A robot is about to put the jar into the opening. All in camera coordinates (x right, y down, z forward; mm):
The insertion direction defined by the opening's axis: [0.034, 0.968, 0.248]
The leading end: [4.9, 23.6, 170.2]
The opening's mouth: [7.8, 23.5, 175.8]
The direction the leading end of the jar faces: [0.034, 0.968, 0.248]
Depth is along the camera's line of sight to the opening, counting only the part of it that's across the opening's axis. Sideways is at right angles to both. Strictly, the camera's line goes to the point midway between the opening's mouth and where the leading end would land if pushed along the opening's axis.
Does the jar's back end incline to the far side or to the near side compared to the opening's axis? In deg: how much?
0 degrees

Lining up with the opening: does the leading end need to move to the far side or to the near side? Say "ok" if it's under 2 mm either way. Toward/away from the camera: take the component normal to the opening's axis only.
Far side

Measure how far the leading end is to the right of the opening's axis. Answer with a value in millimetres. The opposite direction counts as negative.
-3
